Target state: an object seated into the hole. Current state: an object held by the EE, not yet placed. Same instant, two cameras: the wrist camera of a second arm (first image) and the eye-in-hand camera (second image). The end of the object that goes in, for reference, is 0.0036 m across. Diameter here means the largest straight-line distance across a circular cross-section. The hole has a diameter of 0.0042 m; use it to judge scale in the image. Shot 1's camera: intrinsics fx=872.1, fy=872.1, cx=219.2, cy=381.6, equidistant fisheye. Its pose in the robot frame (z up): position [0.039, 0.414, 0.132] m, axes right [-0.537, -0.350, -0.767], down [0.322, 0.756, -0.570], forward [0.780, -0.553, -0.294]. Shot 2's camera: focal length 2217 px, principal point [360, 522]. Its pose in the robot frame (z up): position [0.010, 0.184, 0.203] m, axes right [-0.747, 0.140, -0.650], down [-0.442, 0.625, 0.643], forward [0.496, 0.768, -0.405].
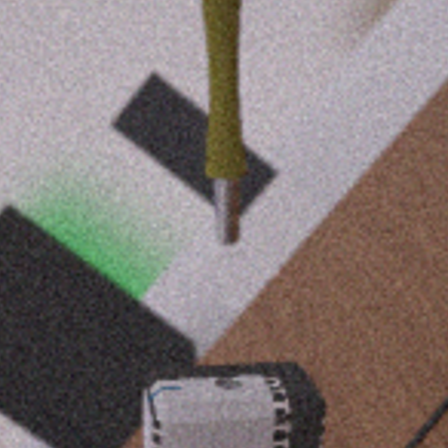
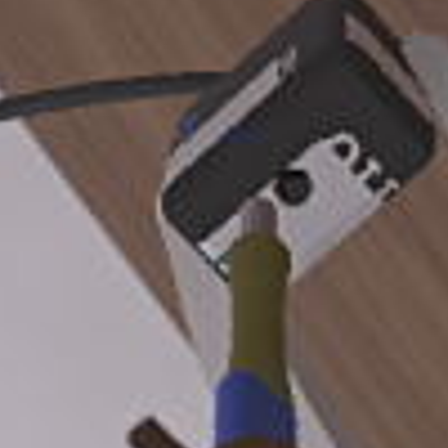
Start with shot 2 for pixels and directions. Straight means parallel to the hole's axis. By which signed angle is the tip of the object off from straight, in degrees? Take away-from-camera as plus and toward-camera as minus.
-7°

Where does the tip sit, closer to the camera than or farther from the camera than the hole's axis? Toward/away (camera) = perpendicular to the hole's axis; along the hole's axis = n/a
Closer

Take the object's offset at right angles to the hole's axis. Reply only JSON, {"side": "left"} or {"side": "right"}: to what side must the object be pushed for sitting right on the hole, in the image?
{"side": "right"}

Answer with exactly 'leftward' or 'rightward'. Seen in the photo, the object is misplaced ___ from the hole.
leftward

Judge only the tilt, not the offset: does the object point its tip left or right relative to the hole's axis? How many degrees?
Left, 1°
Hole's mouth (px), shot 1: [228, 382]
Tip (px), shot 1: [228, 241]
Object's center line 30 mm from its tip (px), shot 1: [222, 46]
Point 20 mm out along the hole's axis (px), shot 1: [233, 261]
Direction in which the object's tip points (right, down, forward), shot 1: [0.03, 0.84, 0.55]
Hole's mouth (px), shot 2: [293, 187]
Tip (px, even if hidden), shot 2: [259, 211]
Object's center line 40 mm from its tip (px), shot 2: [256, 416]
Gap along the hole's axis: 21 mm
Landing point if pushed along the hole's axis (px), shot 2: [262, 151]
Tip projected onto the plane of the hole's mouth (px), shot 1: [224, 368]
